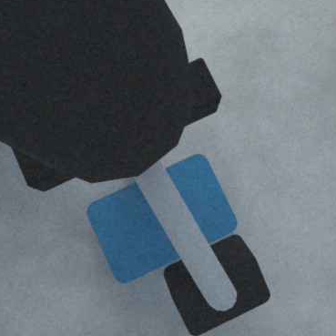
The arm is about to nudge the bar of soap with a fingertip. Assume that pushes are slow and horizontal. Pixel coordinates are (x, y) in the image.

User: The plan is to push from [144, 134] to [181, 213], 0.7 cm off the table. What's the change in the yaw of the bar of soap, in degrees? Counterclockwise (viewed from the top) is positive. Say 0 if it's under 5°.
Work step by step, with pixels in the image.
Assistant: In the image, it goes mostly down.
The center of mass is at [162, 218].
The push's line passes right of the center of mass.
Pushing down, right of the center of mass, turns it clockwise.
Answer: -20
